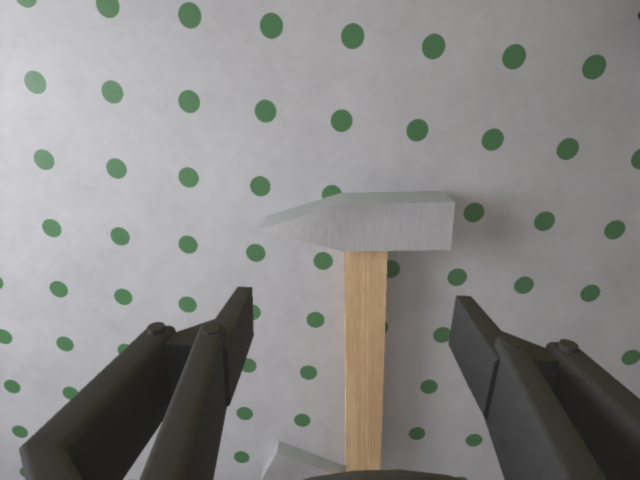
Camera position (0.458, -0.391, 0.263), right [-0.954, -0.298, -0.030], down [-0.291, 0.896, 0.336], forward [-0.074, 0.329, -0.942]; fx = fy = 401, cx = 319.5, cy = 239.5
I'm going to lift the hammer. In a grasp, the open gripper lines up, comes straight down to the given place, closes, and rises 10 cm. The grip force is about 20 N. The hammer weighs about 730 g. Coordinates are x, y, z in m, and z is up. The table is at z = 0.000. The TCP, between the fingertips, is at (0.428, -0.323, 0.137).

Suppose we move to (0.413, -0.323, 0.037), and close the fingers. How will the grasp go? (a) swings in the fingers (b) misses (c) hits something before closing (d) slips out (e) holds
b

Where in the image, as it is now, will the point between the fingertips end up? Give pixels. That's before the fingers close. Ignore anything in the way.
(368, 237)

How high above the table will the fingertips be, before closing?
0.037 m

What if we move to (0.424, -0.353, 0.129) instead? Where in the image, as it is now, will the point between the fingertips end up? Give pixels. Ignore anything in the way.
(391, 236)

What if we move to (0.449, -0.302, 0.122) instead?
(286, 325)

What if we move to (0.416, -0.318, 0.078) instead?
(367, 271)

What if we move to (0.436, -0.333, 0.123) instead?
(340, 268)
